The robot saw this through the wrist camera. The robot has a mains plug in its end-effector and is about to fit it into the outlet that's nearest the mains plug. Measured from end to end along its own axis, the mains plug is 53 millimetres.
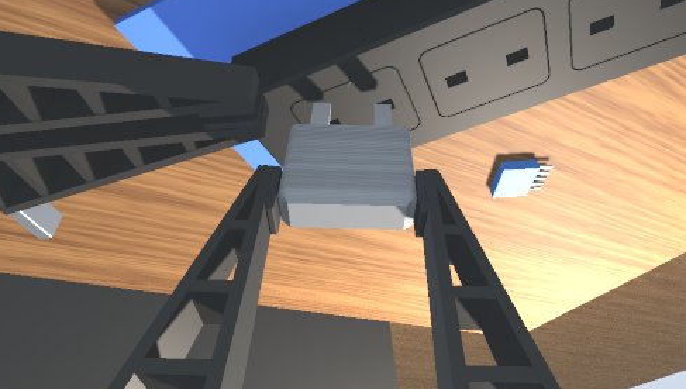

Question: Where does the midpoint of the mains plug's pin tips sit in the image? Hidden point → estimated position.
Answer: (352, 107)
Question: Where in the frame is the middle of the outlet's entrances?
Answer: (357, 116)
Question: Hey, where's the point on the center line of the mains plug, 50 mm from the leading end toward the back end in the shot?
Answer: (347, 209)
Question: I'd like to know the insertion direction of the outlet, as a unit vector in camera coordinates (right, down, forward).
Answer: [-0.09, -0.77, 0.63]
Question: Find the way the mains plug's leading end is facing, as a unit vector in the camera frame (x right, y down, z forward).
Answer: [0.02, -0.70, 0.72]
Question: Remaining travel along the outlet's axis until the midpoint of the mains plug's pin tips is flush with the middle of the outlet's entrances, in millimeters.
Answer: 2.8 mm
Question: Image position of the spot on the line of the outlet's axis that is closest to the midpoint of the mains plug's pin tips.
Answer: (358, 121)
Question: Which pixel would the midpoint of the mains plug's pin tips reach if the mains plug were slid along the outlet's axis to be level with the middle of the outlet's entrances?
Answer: (351, 102)
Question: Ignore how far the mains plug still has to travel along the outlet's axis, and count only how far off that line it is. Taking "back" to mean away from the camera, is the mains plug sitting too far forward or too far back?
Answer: too far forward
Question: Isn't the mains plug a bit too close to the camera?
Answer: Yes
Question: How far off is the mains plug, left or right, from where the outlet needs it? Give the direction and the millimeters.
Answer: 1.6 mm left
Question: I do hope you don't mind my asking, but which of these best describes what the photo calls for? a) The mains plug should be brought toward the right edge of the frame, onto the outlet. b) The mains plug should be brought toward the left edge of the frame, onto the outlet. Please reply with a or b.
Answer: a
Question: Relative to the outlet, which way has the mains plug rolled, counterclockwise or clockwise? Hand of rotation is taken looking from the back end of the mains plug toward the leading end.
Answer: clockwise
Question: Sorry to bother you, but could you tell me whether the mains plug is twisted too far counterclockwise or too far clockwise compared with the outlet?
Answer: Clockwise
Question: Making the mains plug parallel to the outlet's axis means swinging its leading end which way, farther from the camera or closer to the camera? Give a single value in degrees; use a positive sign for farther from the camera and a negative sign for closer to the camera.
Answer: -7
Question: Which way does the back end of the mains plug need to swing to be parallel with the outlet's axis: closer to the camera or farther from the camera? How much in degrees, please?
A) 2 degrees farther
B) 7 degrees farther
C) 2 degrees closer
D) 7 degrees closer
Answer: B
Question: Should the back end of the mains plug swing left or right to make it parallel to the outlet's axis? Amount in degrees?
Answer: right, 6 degrees
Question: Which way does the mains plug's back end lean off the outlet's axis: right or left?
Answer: left
